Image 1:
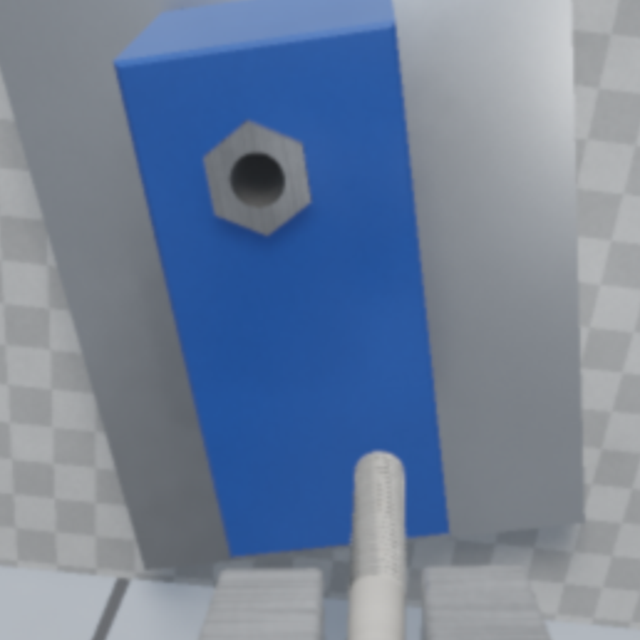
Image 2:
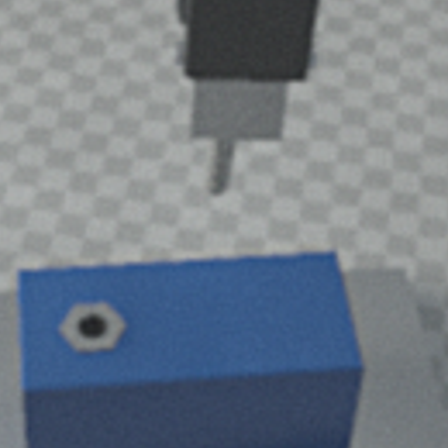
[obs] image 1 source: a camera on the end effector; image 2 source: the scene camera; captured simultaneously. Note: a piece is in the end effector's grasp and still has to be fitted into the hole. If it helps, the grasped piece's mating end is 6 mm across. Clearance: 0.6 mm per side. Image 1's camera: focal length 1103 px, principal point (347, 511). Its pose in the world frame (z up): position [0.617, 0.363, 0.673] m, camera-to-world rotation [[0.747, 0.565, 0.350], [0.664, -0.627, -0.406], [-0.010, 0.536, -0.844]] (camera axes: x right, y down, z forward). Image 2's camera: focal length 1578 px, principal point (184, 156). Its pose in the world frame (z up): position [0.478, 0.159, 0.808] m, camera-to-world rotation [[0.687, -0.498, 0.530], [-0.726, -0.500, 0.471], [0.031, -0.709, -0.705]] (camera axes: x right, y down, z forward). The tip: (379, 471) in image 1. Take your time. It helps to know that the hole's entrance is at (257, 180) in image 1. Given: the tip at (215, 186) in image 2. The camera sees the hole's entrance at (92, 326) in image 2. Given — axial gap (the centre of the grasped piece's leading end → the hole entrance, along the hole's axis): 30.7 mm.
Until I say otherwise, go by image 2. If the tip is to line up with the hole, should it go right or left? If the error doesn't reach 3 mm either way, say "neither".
left
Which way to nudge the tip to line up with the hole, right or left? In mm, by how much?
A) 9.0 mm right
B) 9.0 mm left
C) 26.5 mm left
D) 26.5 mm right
C
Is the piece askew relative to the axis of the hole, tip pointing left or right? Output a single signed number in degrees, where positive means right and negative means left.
-4
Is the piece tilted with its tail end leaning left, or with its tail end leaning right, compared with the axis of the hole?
right
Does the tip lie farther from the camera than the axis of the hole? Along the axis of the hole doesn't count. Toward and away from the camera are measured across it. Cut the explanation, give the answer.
yes
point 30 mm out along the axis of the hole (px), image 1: (235, 258)
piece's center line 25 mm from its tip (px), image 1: (376, 609)
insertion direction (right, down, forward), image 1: [0.01, -0.54, 0.84]
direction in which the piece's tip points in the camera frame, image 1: [0.03, -0.59, 0.81]
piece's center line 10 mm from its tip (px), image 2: (220, 155)
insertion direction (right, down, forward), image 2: [-0.03, 0.71, 0.70]
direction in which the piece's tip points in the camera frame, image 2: [-0.09, 0.69, 0.72]
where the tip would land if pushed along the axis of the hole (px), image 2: (209, 278)
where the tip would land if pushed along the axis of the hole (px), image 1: (376, 363)
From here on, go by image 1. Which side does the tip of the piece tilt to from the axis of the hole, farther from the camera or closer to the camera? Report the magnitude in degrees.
closer, 4 degrees
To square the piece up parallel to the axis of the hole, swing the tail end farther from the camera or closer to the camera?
closer
